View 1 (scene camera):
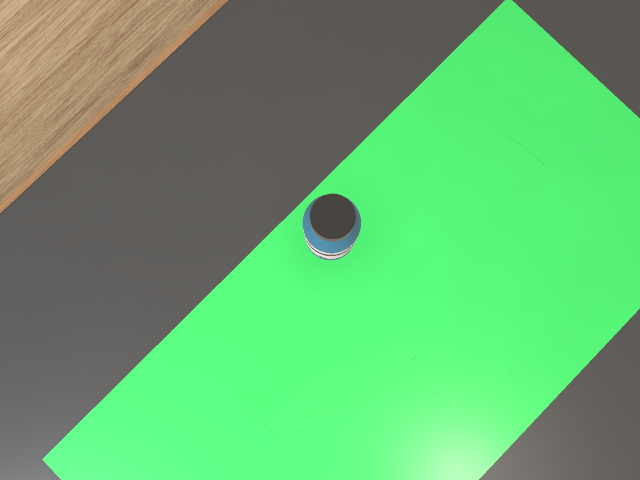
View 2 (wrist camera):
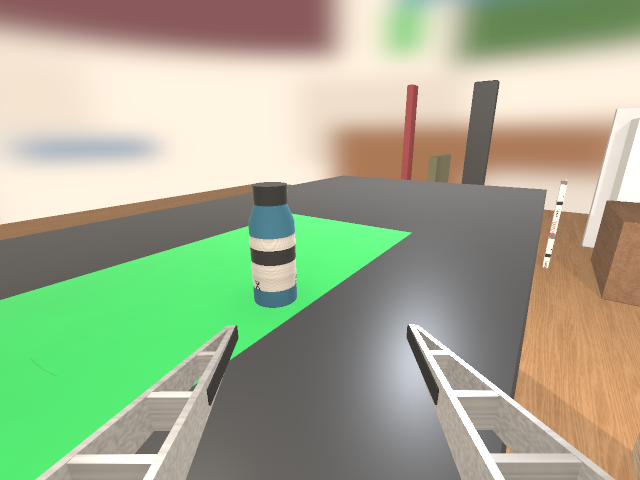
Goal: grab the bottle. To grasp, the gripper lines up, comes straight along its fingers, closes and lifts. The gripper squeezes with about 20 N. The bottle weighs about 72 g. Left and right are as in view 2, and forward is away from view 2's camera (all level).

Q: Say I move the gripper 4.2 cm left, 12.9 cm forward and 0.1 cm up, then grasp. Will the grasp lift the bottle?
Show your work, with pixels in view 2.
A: Open fingertips: (224, 231) and (307, 231)
Their height above the table: 7.0 cm
Way in: clear.
Between the pads: nothing. They close 0.9 cm short of it.
Answer: No
